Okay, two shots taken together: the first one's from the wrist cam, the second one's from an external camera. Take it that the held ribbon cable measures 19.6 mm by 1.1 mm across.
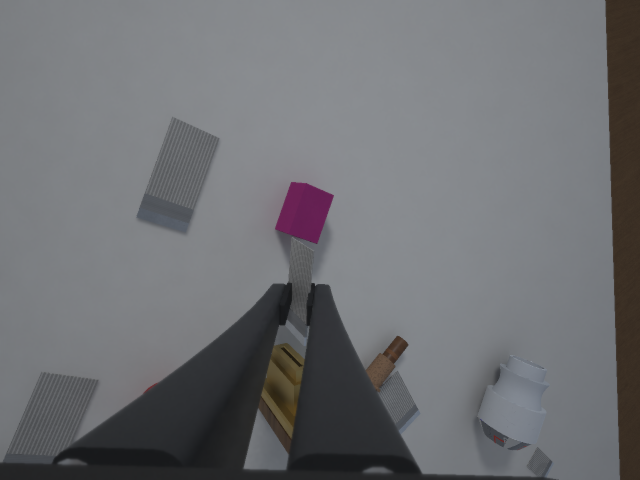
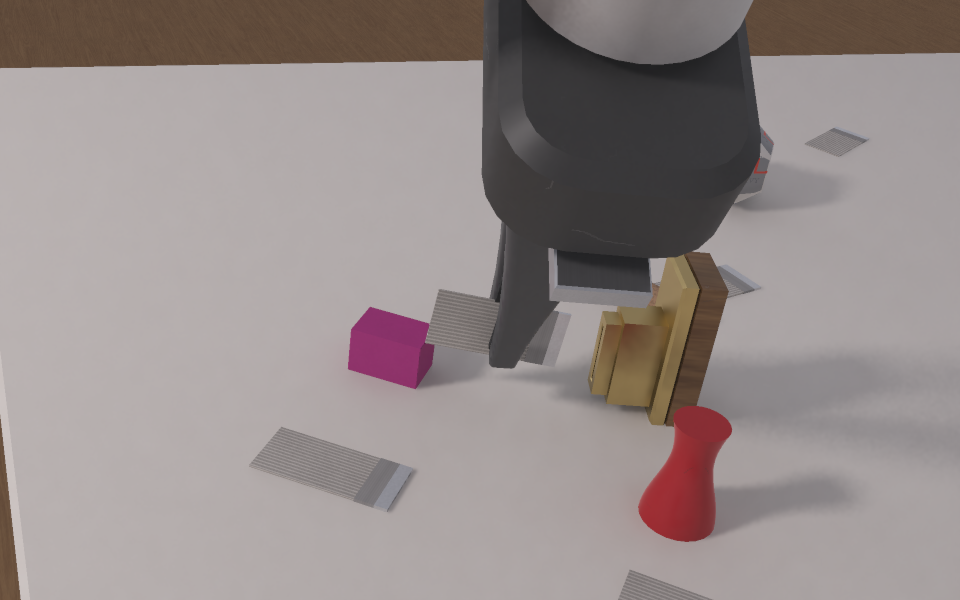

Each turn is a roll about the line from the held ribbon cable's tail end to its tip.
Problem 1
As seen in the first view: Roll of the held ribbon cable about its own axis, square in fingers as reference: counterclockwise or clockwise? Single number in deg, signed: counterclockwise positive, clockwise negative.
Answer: 31

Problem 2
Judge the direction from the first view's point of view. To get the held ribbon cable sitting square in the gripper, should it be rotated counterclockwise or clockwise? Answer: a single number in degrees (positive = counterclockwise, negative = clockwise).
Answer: -31

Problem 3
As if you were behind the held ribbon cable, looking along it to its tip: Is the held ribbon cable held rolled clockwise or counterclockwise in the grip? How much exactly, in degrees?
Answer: Counterclockwise, 31 degrees

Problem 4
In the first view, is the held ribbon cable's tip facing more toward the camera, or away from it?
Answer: Away
